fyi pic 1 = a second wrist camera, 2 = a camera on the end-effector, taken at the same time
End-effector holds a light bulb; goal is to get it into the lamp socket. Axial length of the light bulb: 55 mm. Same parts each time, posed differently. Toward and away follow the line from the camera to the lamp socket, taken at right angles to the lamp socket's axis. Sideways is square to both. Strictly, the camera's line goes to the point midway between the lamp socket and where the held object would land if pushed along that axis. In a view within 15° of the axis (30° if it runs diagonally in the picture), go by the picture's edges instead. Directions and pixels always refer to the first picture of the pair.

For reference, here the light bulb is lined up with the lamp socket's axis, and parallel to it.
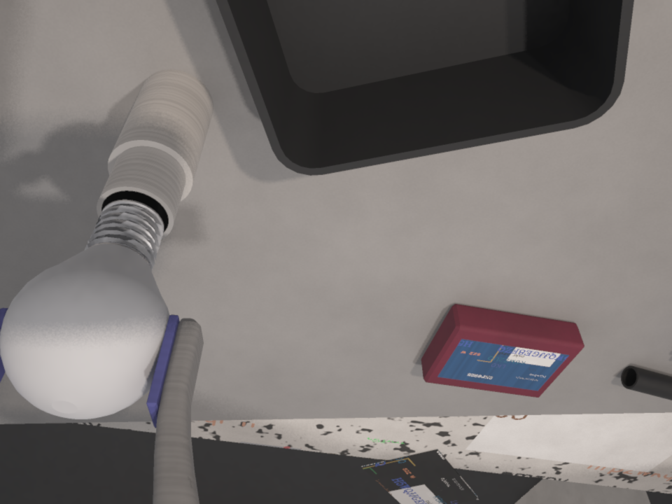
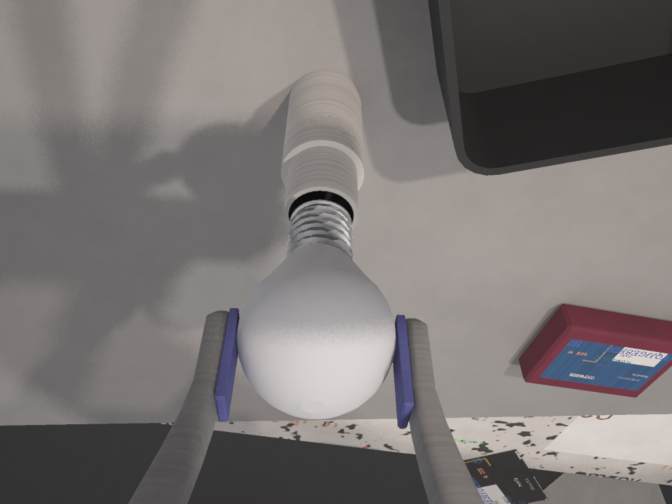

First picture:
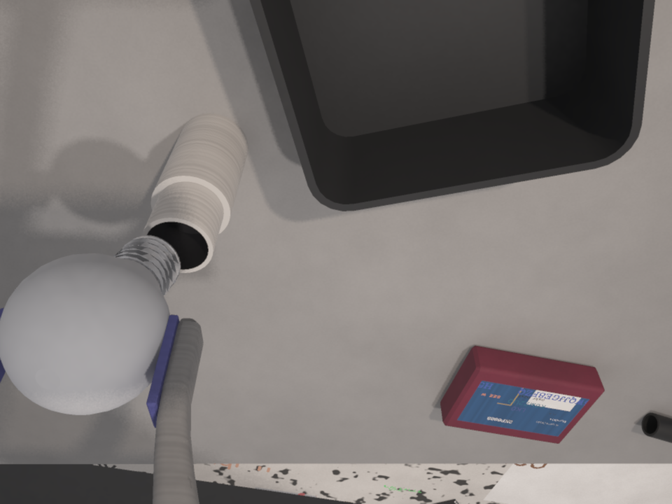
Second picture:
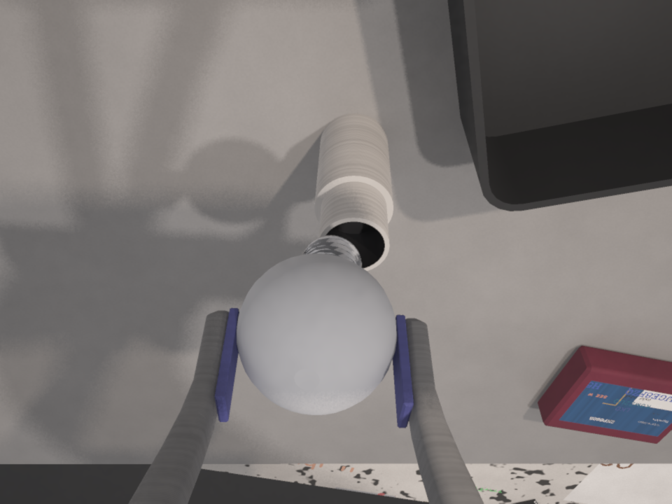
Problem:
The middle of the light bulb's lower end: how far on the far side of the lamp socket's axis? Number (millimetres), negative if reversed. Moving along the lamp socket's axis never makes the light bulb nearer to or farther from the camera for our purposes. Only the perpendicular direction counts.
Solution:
4
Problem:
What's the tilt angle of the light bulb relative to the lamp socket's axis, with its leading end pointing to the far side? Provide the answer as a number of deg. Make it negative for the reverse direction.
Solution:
13.5
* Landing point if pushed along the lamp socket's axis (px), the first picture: x=157, y=250

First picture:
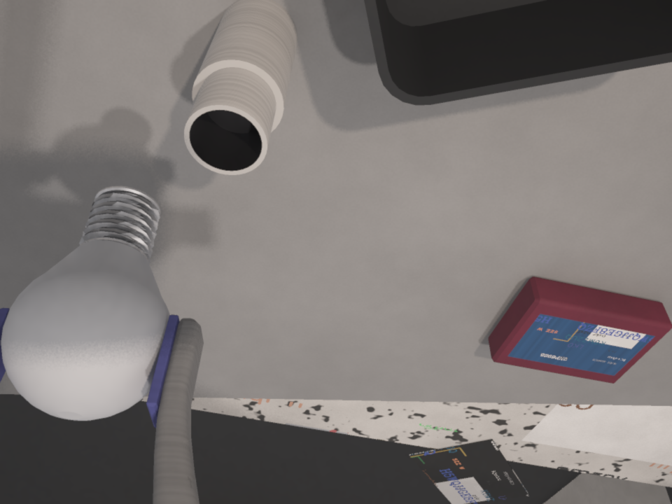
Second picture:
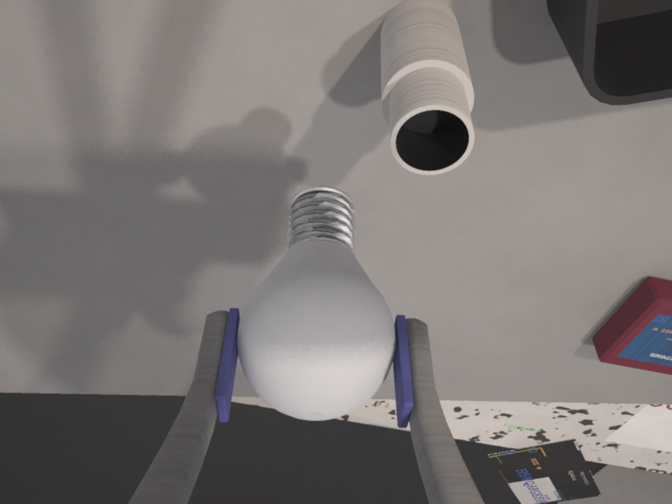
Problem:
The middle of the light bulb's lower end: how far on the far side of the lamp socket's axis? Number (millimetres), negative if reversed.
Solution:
27
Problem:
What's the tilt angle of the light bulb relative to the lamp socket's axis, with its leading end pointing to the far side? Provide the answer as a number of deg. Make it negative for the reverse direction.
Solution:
-9.3
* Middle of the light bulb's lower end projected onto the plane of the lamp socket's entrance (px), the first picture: x=134, y=192

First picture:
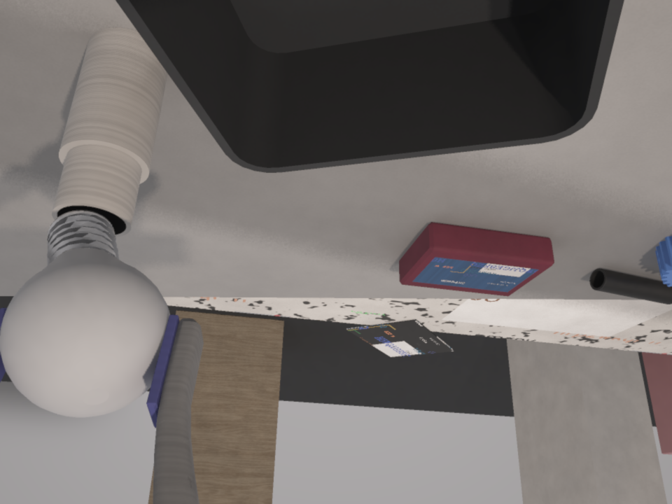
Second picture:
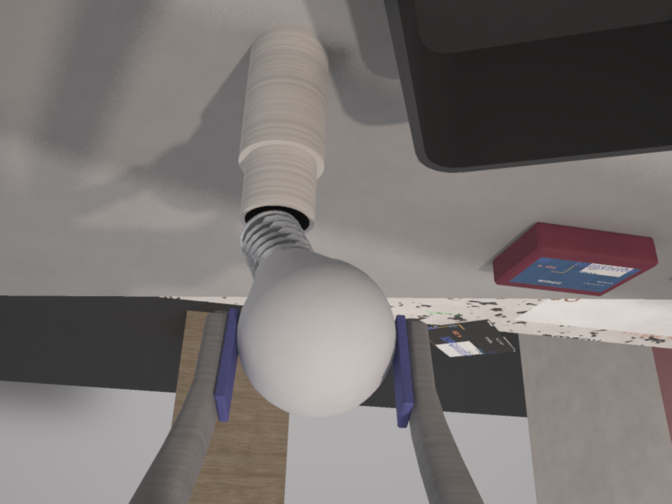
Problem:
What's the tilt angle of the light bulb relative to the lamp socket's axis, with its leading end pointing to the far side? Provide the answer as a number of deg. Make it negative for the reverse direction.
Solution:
31.3
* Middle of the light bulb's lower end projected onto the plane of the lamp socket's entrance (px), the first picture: x=84, y=220

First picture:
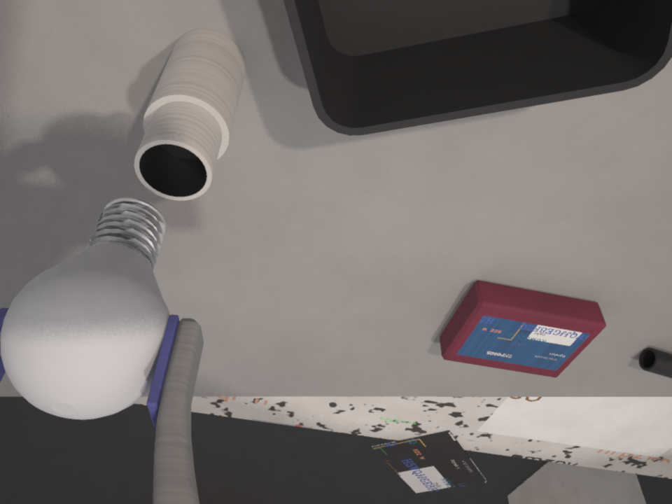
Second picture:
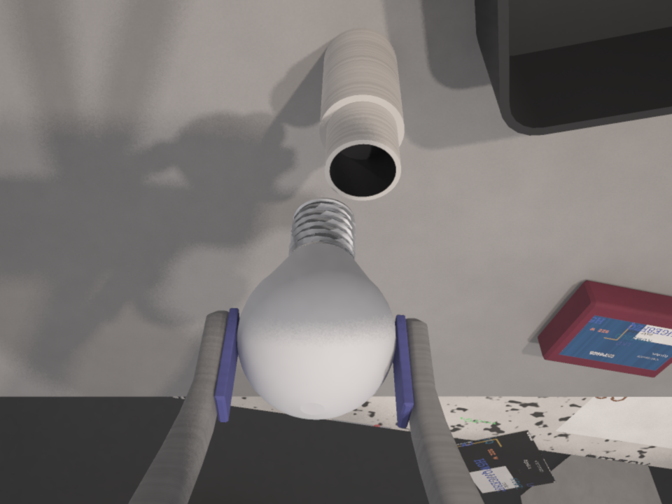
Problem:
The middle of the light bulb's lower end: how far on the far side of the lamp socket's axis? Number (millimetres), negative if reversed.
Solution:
13
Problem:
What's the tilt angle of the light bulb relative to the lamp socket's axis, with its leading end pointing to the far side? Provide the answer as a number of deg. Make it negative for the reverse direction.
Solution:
-1.2
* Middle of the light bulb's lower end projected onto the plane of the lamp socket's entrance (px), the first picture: x=143, y=197

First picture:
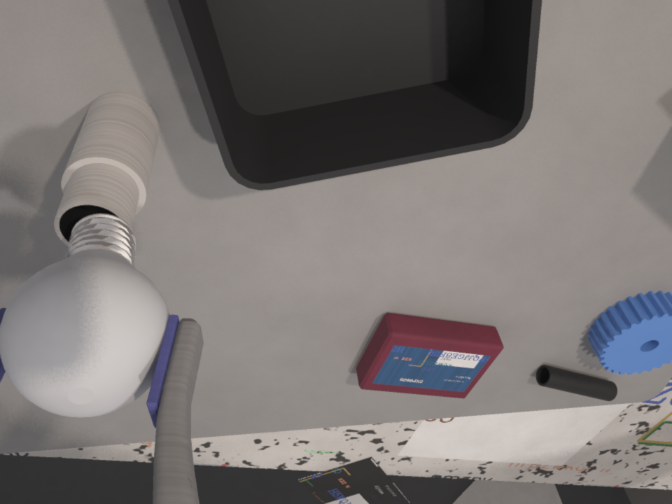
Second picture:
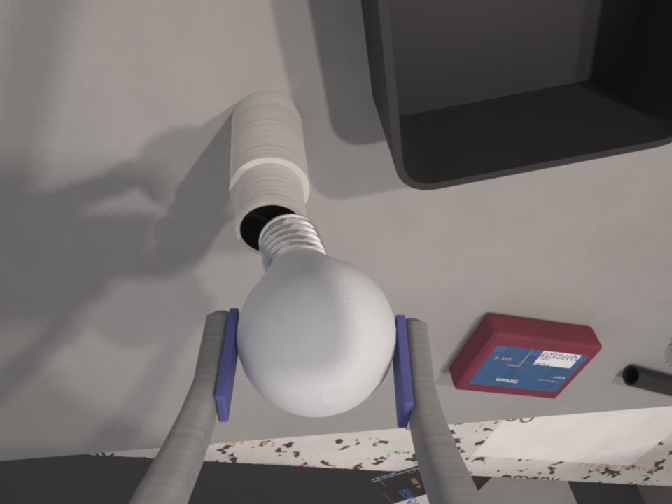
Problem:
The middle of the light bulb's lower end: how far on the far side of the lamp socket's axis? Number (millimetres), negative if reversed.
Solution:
-4
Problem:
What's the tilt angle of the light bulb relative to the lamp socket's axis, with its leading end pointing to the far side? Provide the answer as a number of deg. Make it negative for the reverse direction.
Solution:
8.4
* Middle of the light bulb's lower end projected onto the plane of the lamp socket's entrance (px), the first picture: x=108, y=223
